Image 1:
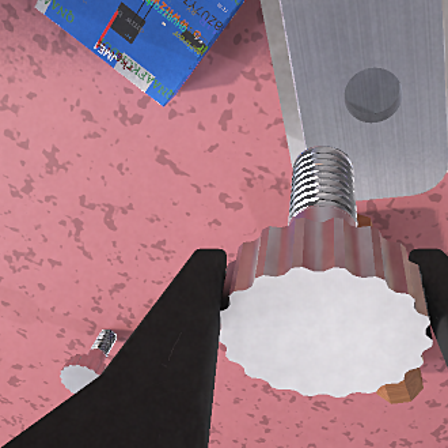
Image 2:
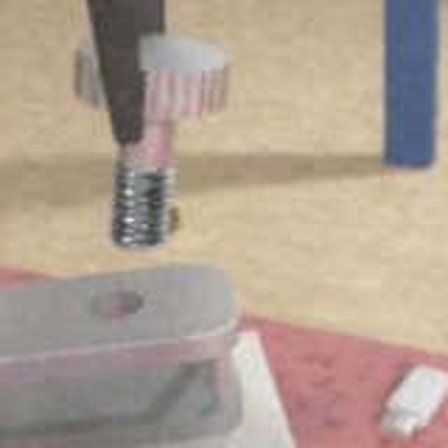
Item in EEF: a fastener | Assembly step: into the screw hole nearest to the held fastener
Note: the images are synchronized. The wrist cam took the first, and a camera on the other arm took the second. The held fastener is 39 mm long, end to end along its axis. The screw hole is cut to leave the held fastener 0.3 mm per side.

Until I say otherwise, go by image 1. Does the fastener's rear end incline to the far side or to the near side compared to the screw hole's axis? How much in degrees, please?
10 degrees to the far side
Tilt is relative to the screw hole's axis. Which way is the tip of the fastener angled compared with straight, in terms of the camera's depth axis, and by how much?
Toward the camera, 10°
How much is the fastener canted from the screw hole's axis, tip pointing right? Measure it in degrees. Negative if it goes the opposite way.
-2
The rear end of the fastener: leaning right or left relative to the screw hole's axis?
right
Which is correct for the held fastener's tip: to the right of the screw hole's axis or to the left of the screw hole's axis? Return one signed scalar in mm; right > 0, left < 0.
-10.4
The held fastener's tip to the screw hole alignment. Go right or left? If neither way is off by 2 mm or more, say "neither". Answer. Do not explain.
right
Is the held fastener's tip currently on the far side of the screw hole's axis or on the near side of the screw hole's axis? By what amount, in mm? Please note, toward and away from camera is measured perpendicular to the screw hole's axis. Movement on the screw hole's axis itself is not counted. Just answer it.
7.5 mm to the far side
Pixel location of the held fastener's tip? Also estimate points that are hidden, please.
[322, 169]
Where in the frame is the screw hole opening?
[373, 96]
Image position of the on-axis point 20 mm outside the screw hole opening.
[377, 130]
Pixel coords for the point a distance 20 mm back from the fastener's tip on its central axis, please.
[322, 241]
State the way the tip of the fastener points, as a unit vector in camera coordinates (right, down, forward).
[0.10, -0.61, 0.78]
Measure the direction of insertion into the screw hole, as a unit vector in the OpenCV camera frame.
[0.15, -0.47, 0.87]
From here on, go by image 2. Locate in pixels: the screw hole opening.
[114, 304]
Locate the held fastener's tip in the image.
[137, 239]
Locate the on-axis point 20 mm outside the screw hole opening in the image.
[103, 223]
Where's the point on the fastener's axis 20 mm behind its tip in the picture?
[145, 145]
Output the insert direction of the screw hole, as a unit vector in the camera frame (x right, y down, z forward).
[0.09, 0.85, 0.52]
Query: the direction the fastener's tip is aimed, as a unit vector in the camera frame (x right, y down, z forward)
[-0.09, 0.86, 0.50]
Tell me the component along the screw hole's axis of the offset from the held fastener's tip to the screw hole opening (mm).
20.8
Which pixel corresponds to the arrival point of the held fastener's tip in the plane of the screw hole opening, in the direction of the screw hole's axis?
[147, 327]
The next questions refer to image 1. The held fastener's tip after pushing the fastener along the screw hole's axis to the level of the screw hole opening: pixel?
[326, 129]
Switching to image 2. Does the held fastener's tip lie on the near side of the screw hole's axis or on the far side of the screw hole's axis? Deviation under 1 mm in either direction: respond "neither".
near side
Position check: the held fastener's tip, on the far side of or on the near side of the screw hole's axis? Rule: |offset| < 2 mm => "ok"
near side
